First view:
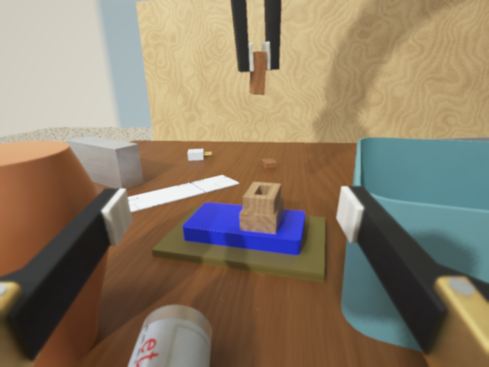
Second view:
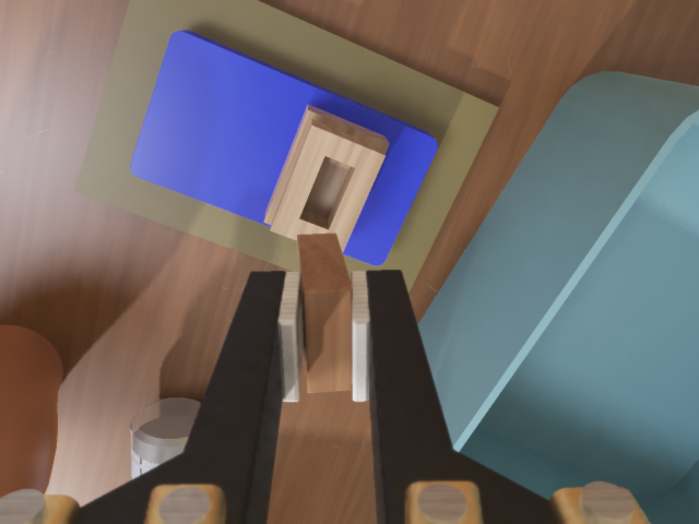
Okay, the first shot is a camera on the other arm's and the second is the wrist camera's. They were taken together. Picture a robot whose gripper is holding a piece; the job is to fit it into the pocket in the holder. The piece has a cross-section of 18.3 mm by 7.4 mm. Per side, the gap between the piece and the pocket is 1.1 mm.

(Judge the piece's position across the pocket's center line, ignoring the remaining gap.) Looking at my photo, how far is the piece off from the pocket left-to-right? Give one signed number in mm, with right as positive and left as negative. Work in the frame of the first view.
-4.2 mm

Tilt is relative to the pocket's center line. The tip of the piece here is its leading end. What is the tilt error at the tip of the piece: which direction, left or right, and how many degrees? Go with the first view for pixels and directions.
Left, 3°

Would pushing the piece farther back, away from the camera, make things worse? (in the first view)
Yes

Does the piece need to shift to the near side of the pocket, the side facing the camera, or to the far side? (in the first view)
near
